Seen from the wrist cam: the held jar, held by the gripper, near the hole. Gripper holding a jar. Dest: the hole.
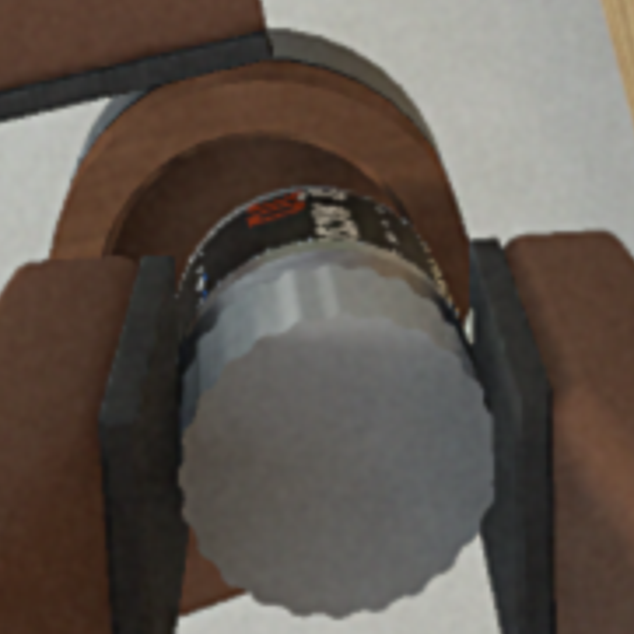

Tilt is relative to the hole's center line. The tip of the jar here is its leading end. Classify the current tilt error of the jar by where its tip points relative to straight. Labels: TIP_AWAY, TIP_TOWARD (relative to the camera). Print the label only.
TIP_AWAY
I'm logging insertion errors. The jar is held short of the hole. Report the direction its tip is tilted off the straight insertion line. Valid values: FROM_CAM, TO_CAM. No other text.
FROM_CAM
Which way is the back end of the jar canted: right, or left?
It's canted right.
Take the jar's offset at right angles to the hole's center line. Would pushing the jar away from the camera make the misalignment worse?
Yes
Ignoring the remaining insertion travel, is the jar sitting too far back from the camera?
Yes.
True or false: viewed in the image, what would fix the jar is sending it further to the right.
False
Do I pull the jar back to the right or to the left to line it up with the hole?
left
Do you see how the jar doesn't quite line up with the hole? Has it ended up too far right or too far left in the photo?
It's ended up too far right.
